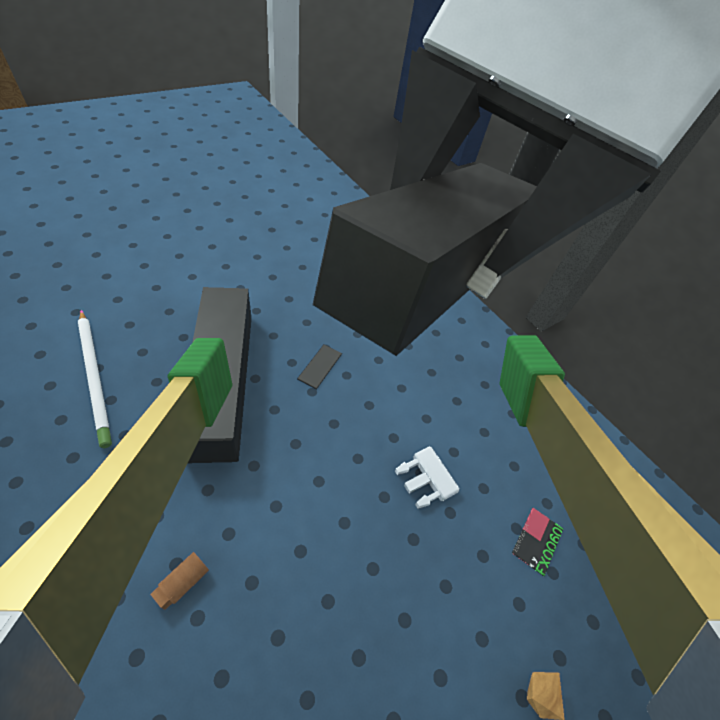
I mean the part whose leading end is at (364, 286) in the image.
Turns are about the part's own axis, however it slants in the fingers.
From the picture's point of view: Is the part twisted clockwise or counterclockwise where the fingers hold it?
Counterclockwise

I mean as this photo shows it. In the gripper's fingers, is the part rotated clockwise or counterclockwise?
Counterclockwise

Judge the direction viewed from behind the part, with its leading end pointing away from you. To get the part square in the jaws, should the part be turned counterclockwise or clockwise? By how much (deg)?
6° counterclockwise

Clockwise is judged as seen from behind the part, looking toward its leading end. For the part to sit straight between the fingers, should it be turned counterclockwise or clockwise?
Counterclockwise
